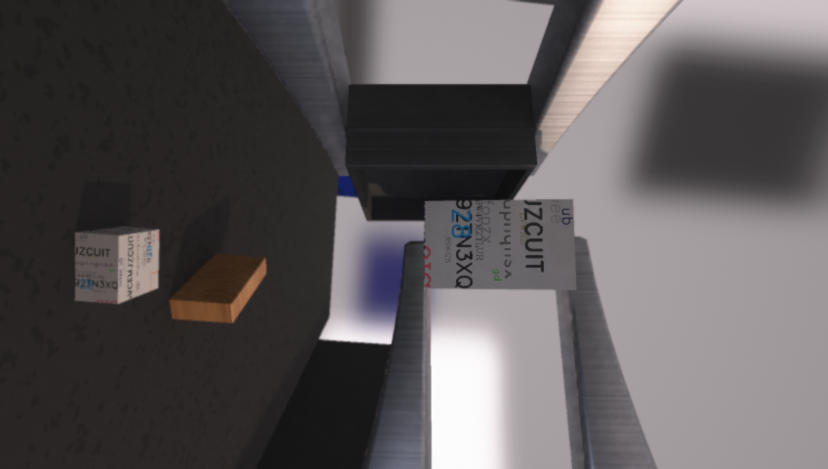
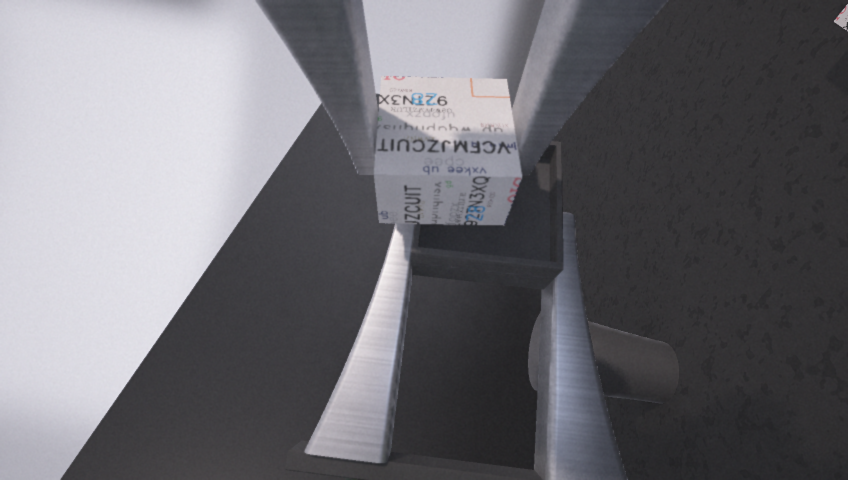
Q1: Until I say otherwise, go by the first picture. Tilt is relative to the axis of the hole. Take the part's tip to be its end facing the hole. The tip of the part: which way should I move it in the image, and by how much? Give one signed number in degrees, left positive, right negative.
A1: 2°
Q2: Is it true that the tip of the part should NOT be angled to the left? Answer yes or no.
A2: no
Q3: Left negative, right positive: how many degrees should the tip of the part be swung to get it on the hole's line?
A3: -2°
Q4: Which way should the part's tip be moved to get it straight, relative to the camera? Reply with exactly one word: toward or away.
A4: away
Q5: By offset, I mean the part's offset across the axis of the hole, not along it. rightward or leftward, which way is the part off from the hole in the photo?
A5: rightward
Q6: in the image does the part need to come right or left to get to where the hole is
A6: left
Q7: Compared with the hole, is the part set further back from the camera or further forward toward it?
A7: Further back
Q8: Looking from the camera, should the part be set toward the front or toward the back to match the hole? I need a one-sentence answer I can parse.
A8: It should be set toward the front.
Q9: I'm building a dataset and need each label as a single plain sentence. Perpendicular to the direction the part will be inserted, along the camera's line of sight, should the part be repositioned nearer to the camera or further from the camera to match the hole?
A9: It should be repositioned nearer to the camera.
